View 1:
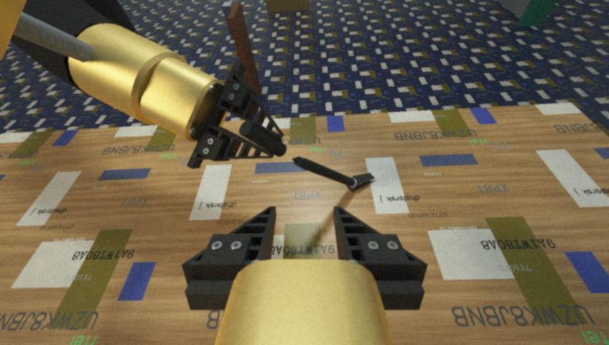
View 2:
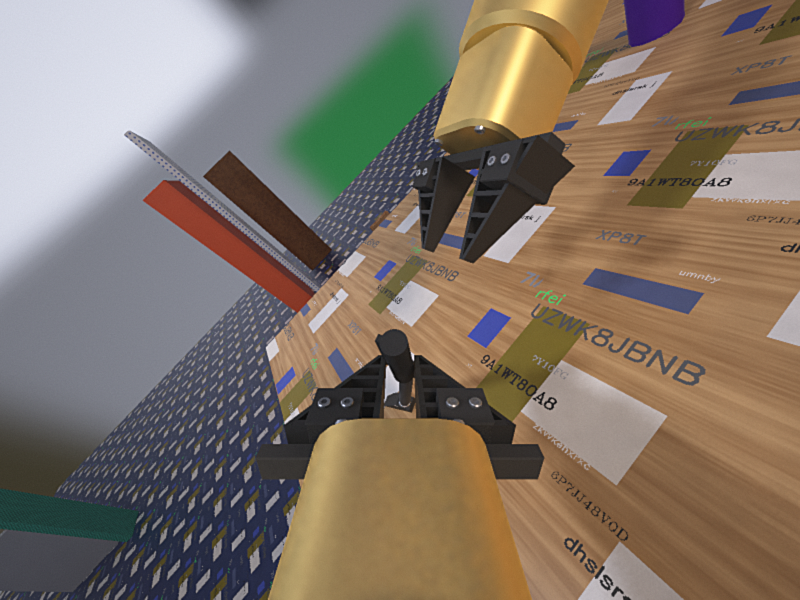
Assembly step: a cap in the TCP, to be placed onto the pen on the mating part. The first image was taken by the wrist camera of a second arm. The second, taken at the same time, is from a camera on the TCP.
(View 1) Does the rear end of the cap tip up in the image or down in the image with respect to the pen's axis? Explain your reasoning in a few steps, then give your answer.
Leading end at [281, 150]
30 mm back along its center line: [256, 134]
If it were straight, that would be at [253, 138]
The difference has a component of 4.7 px up in the image
At about 1.38 px/mm, that's 4.7 / 1.38 = 3.4 mm
Its rear end leans asin(3.4 / 30) = 7° that way, so its leading end points down in the image
So: Up
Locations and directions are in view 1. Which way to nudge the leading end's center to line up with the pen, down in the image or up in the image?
Down
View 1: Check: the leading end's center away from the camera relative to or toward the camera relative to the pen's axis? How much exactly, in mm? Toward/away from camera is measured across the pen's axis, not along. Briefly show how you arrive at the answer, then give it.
View 1: leading end at [281, 150], pen at [293, 159]
View 2: leading end at [404, 372], pen at [407, 360]
Let g be the gap along the axis, d the offset away from view 1's camera, and s the offset downward in view 1
s ≈ -2.8 mm
In view 1 it looks 11.9 mm out along the axis: 0.67 g + 0.74 d + 0.01 s = 11.9
In view 2 it looks -6.4 mm out along the axis: 0.32 g - 0.93 d + 0.15 s = -6.4
Solving: g = 7.8 mm, d = 9.1 mm
So: Away, 9.1 mm
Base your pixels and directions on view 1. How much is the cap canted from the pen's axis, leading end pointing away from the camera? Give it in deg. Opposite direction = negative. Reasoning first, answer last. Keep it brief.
If it were straight, the cap would be seen about 46° from end-on
It's seen about 45° from end-on
Its rear end leans 46 - 45 = 1° toward the camera, so its leading end points away from the camera
So: +1
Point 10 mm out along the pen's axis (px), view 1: [285, 156]
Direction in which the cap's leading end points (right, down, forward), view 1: [0.53, 0.35, 0.77]
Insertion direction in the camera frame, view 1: [0.59, 0.25, 0.77]
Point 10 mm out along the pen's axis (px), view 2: [407, 353]
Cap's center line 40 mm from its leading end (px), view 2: [393, 343]
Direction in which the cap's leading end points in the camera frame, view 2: [0.12, 0.50, 0.86]
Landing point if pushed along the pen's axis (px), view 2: [403, 376]
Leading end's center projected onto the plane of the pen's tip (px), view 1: [287, 153]
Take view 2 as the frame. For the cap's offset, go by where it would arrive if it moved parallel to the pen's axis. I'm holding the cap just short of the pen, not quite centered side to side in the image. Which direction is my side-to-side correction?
Rightward.
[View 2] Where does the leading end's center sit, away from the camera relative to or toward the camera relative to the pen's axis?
Toward
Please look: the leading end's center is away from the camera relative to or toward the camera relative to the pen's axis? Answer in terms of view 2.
Toward
